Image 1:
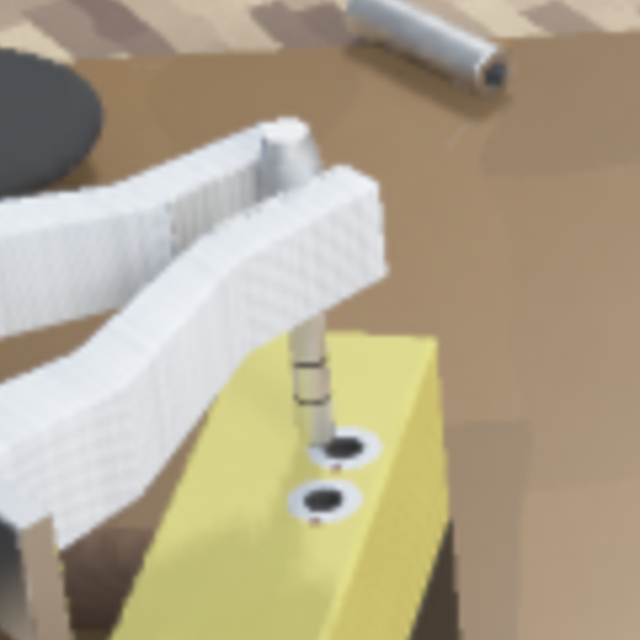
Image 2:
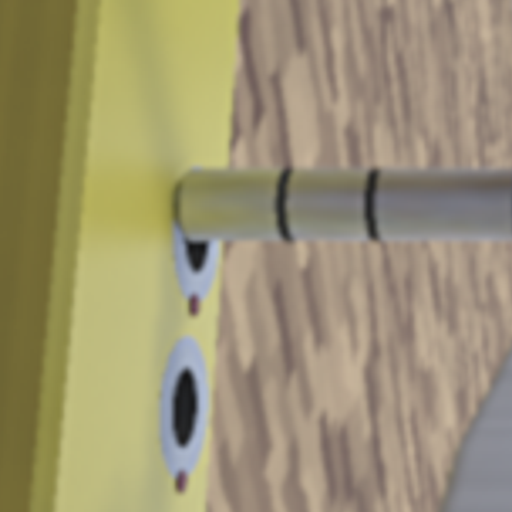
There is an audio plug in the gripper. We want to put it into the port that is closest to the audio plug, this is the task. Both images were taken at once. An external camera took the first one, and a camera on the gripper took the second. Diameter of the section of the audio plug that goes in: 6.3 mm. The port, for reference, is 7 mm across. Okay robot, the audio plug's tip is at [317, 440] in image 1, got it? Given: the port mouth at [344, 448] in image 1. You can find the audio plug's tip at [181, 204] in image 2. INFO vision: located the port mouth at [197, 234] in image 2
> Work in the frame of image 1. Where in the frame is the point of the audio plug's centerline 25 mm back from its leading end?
[304, 315]
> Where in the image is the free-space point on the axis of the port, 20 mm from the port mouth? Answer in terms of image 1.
[335, 348]
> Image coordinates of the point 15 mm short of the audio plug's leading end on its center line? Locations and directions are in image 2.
[355, 204]
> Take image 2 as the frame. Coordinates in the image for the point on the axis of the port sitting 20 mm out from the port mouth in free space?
[420, 233]
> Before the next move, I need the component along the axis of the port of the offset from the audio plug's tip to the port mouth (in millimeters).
0
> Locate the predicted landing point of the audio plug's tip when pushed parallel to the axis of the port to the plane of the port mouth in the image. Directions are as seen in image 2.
[179, 204]
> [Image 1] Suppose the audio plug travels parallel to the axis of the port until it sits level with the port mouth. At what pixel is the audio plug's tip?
[317, 440]
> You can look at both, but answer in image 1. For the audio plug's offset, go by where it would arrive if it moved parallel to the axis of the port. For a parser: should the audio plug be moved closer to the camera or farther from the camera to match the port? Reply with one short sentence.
It should be moved closer to the camera.
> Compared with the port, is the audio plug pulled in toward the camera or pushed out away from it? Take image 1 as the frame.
Pushed out
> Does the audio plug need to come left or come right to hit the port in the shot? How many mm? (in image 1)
Right, 4 mm
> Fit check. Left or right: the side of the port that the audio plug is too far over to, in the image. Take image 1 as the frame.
Left
